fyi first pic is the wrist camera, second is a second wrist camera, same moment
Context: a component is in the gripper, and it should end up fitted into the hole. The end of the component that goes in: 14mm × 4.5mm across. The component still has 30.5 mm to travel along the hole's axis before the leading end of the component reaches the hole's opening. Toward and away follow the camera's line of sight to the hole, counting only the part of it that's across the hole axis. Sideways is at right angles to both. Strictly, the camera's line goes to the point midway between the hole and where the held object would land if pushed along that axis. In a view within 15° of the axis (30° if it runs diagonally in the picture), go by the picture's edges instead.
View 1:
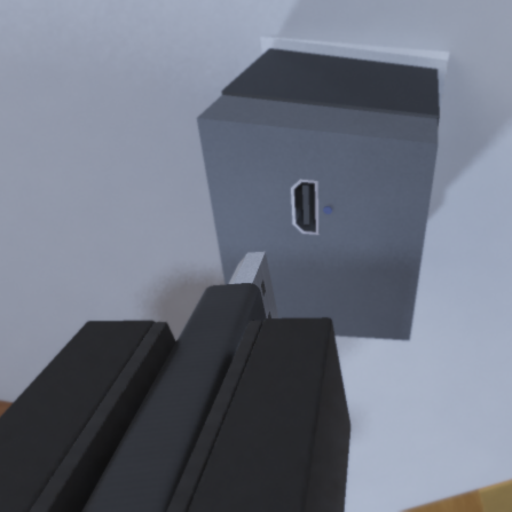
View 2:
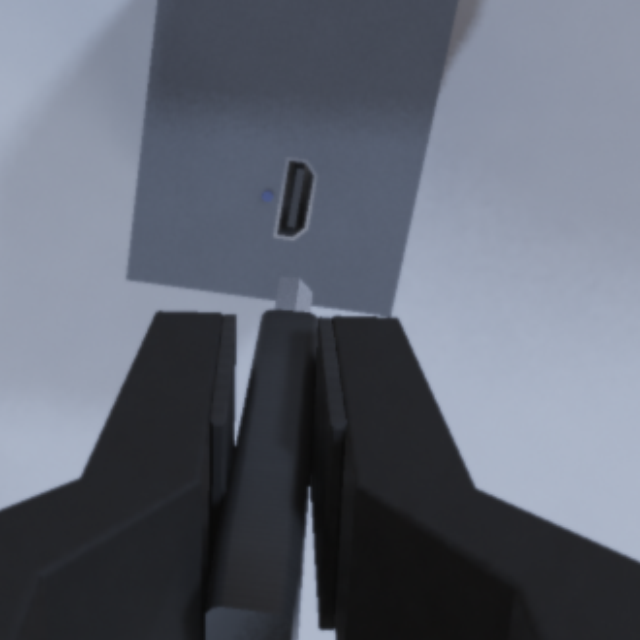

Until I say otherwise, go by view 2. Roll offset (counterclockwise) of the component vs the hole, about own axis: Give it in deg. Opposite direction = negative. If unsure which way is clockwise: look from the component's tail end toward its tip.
7
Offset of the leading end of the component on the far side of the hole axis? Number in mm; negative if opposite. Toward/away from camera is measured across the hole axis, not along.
6.1
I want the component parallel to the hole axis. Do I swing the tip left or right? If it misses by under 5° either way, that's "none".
Left
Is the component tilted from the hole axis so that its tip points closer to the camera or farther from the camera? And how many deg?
Closer, 6°
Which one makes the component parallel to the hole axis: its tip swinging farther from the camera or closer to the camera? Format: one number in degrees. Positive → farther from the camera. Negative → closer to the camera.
6
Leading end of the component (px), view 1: (258, 287)
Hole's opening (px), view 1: (305, 207)
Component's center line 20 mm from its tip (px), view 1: (217, 393)
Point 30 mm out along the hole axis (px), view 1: (262, 310)
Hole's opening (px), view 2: (296, 200)
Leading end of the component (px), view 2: (294, 319)
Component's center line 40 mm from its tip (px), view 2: (258, 590)
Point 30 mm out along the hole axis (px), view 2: (302, 277)
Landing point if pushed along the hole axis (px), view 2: (290, 232)
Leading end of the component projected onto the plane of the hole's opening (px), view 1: (304, 185)
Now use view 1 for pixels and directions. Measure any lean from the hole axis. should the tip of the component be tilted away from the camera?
no
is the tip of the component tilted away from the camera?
yes
